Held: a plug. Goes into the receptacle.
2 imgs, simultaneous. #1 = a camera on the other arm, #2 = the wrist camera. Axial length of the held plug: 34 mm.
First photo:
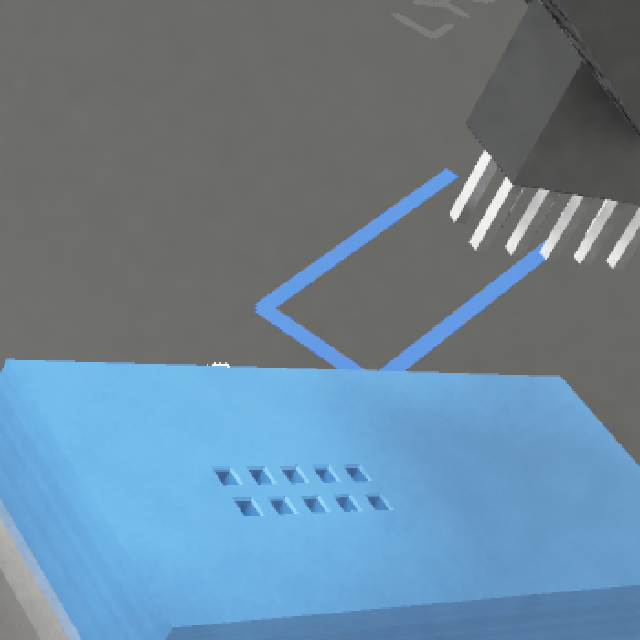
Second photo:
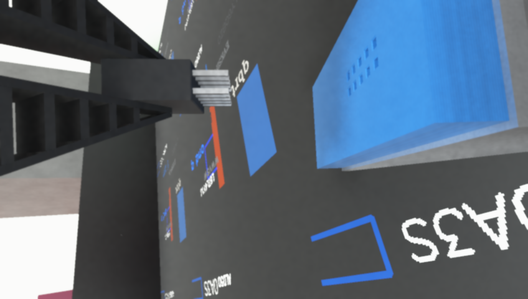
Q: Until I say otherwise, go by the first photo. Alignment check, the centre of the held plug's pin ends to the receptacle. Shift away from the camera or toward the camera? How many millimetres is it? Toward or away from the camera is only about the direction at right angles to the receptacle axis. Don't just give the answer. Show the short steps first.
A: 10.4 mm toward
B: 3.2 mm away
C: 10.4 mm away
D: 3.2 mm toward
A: The first photo: tip at [537, 242], receptacle at [305, 489]
The second photo: tip at [230, 90], receptacle at [359, 70]
Let g be the gap along the axis, d the offset away from the first photo's camera, and s the offset to the right in the first photo
s ≈ 8.0 mm
In the first photo it looks 37.4 mm out along the axis: 0.85 g + 0.53 d - 0.01 s = 37.4
In the second photo it looks 5.3 mm across the axis (down is positive): 0.88 d - 0.48 s = 5.3
Solving: g = 37.6 mm, d = 10.4 mm
So: A
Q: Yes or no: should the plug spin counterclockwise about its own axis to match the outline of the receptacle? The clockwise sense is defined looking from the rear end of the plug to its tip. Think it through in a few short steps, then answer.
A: Across its tip, its midline runs from [524, 225] to [551, 260]
Matched to the receptacle, that would run from [521, 224] to [554, 260]
So it's rolled about 7° clockwise
So: yes
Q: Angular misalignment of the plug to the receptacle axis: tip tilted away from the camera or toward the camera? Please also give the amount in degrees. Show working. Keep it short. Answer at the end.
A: If it were straight, the plug would be seen about 69° from end-on
It's seen about 66° from end-on
Its rear end leans 69 - 66 = 3° toward the camera, so its tip points away from the camera
So: away, 3°
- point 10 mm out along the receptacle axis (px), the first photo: [343, 425]
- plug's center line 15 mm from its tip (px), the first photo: [602, 133]
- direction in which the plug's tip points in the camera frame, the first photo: [-0.42, 0.75, 0.51]
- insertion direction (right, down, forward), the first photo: [-0.46, 0.75, 0.48]
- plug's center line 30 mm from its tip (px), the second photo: [134, 90]
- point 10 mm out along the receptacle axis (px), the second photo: [324, 71]
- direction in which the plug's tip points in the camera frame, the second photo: [1.00, -0.02, 0.07]
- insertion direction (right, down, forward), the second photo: [1.00, -0.03, 0.03]
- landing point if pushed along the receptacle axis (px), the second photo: [345, 87]
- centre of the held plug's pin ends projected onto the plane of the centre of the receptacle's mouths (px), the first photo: [384, 486]
